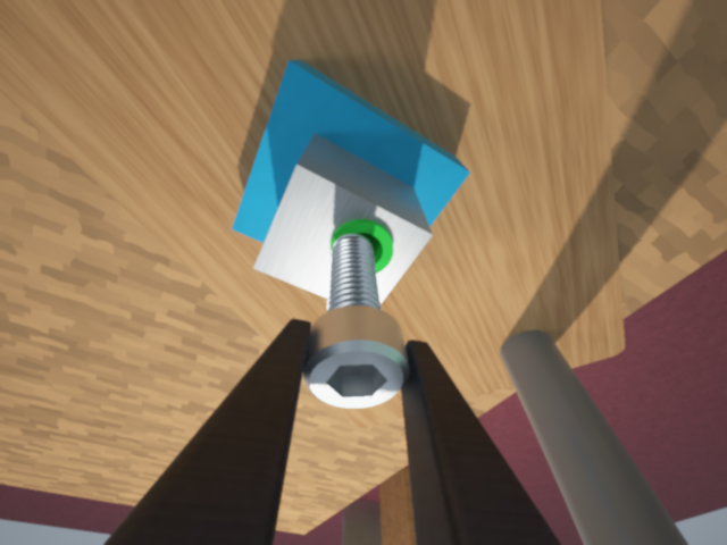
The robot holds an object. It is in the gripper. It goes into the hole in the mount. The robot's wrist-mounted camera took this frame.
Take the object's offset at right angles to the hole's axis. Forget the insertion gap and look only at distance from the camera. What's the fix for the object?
Move it away from the camera.
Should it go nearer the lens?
No
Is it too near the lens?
Yes
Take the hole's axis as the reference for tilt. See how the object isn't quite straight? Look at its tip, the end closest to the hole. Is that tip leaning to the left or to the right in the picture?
Left
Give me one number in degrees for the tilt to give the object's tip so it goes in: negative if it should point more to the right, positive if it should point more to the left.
-2°
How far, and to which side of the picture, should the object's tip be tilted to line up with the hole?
2° to the right
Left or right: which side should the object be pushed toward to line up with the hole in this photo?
right
